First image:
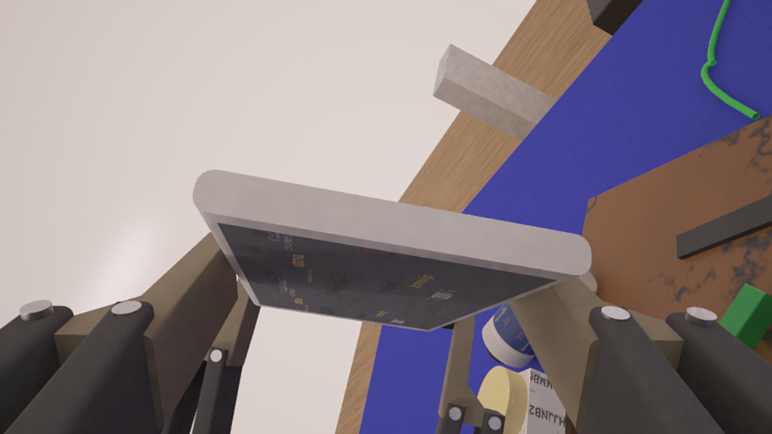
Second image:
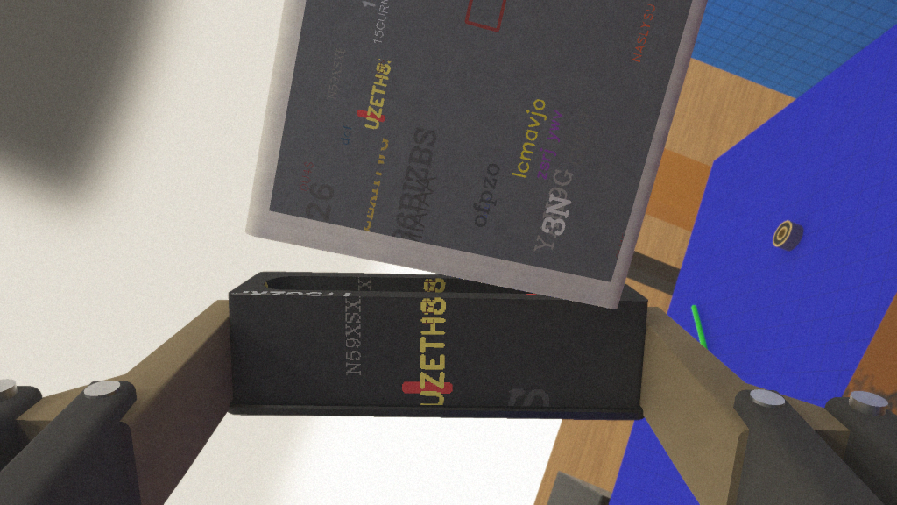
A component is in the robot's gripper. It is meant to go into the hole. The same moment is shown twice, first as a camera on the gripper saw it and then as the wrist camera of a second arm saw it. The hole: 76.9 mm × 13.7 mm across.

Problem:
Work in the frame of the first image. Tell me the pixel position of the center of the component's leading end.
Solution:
(346, 308)
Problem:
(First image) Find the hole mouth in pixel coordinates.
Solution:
(360, 266)
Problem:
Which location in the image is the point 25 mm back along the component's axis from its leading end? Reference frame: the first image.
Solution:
(352, 298)
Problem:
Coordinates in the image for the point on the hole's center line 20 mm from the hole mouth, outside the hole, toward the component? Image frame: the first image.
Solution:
(355, 252)
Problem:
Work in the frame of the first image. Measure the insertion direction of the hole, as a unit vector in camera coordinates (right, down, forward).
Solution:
[0.04, 0.36, 0.93]
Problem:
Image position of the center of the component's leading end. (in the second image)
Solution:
(439, 269)
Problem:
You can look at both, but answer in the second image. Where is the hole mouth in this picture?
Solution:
(439, 284)
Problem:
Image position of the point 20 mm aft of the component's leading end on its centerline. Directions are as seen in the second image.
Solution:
(464, 164)
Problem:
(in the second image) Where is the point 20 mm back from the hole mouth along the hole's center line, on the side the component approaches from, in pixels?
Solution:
(441, 194)
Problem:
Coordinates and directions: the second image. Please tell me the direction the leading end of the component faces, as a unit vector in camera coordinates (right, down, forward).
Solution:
[-0.23, 0.96, 0.17]
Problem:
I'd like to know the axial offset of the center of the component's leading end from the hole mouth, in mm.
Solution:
7
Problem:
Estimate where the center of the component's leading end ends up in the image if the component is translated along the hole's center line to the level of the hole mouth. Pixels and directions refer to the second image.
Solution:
(438, 307)
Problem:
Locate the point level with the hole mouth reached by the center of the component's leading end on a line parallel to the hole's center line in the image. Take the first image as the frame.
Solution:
(348, 312)
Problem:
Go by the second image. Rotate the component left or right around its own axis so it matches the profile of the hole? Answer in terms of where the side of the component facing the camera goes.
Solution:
Left
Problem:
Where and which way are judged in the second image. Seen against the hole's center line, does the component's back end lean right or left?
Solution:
Right
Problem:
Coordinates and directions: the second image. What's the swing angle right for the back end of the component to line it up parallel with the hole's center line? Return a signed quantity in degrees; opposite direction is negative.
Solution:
-12
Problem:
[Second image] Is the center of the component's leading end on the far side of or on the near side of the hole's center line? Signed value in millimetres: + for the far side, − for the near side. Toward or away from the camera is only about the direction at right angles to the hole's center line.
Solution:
-19
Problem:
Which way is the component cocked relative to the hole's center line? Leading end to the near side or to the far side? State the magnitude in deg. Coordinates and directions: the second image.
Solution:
1° to the far side
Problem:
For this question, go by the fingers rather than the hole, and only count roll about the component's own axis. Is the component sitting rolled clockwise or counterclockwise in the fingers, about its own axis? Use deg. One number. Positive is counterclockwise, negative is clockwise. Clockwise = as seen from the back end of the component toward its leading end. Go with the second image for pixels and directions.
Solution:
-7
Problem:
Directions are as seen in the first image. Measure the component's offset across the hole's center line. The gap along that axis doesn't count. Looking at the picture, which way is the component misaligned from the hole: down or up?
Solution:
Down
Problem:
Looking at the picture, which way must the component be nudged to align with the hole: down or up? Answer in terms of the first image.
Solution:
Up
